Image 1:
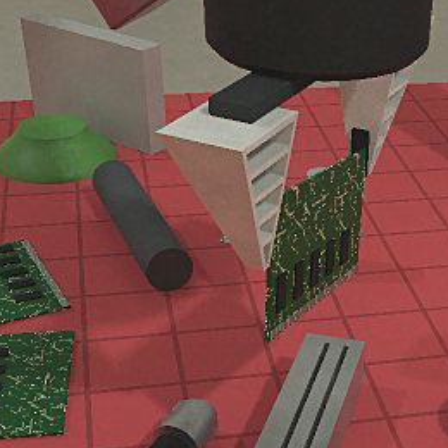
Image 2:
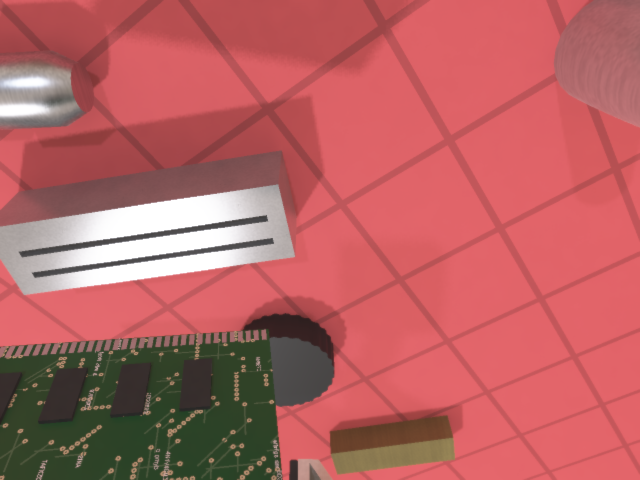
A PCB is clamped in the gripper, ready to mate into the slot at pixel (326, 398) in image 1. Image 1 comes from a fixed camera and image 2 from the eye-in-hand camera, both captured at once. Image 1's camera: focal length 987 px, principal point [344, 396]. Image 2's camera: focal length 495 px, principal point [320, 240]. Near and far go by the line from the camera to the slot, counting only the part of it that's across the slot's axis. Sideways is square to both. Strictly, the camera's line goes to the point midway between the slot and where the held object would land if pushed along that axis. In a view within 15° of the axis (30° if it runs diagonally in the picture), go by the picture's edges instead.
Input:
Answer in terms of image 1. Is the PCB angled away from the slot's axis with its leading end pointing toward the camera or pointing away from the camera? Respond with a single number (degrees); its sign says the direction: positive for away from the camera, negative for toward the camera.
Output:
-8
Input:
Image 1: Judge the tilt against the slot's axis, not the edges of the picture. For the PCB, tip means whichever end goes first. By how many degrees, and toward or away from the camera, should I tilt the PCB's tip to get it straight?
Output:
8 degrees, away from the camera.
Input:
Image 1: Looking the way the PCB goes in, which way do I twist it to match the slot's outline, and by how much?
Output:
Counterclockwise, 12°
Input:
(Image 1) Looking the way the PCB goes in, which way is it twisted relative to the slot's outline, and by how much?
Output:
Clockwise, 12°
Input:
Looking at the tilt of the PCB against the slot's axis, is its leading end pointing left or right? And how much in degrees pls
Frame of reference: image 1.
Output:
2 deg left
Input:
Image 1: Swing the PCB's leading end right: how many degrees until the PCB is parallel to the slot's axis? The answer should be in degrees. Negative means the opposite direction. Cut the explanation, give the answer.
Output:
+2
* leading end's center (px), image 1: [314, 304]
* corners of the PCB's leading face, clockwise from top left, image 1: [266, 339], [352, 273], [355, 273], [270, 341]
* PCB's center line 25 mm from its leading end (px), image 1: [318, 244]
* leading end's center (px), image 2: [104, 341]
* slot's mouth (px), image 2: [151, 258]
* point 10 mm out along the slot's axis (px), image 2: [142, 277]
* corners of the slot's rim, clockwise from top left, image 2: [34, 272], [269, 238], [270, 244], [38, 277]
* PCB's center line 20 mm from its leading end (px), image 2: [85, 407]
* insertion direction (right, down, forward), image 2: [-0.02, -0.57, 0.82]
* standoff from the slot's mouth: 43.5 mm
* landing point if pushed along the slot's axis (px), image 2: [150, 241]
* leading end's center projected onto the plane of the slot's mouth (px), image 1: [312, 392]
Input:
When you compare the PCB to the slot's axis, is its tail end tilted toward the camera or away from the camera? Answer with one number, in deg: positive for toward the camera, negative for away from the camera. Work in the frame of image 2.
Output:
+5
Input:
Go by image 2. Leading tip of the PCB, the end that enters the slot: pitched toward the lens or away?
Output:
Away
